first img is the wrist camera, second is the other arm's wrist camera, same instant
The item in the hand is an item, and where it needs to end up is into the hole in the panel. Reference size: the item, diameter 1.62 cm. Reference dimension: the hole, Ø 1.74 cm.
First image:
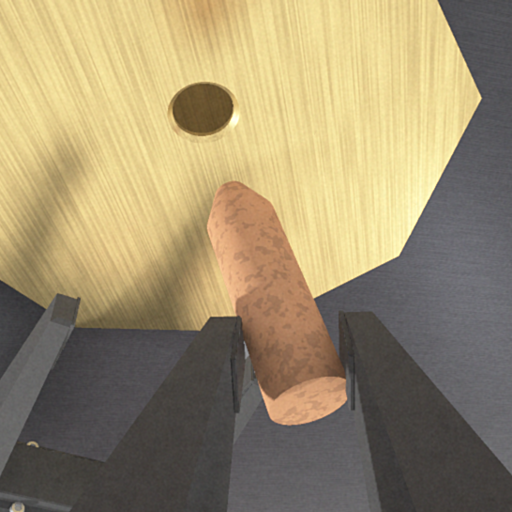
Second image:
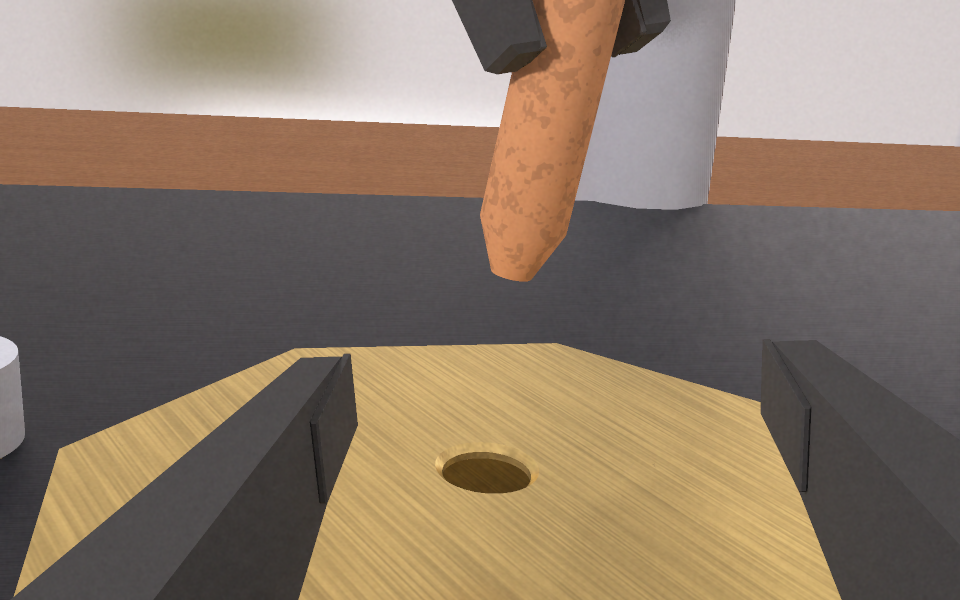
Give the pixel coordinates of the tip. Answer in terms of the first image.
[230, 193]

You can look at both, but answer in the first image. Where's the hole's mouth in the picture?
[203, 113]

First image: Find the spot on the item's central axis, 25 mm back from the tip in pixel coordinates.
[260, 270]

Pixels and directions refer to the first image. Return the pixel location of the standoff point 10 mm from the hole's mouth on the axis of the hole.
[206, 135]

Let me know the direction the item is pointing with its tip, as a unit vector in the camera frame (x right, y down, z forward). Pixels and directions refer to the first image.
[-0.26, -0.74, 0.62]

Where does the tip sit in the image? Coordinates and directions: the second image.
[511, 274]

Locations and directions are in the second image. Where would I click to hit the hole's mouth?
[487, 466]

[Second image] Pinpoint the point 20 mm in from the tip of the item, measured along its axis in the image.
[536, 169]

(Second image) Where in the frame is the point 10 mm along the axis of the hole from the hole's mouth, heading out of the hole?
[491, 420]

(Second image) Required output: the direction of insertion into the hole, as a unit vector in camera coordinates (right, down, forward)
[-0.07, 0.94, 0.33]

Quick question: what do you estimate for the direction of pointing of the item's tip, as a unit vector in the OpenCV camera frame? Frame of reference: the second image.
[-0.21, 0.93, 0.29]

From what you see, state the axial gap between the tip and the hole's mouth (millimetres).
37.9

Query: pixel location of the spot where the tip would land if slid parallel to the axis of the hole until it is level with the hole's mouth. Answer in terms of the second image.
[495, 456]

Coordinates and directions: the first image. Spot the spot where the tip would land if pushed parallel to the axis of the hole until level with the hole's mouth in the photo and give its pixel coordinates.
[215, 102]

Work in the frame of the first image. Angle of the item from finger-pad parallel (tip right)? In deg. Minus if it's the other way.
-16

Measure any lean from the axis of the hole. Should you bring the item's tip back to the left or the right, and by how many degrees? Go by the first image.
The right, 8°

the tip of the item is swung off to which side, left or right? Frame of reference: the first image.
left

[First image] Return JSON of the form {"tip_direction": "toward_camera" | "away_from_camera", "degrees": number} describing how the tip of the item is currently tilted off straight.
{"tip_direction": "toward_camera", "degrees": 2}

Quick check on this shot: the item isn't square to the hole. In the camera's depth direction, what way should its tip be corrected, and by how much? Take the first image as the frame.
Away from the camera, 2°

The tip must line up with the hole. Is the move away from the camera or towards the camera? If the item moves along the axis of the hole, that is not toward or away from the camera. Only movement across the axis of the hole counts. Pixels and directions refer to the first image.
Away

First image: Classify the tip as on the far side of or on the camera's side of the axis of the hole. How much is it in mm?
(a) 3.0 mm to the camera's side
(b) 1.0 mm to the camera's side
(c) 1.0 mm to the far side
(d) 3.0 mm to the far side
a

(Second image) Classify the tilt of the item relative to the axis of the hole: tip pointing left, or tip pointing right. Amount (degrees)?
8° left

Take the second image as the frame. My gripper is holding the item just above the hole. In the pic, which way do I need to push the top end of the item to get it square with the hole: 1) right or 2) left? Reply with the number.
2
